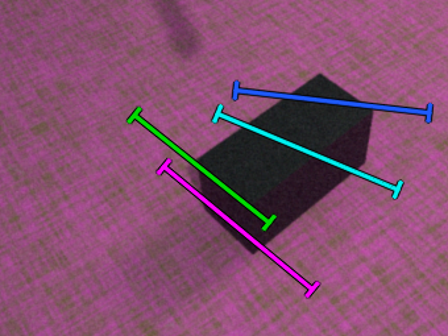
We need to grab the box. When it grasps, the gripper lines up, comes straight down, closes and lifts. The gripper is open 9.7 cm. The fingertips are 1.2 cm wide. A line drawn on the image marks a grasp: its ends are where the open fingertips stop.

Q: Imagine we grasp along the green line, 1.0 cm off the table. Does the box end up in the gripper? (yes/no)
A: no
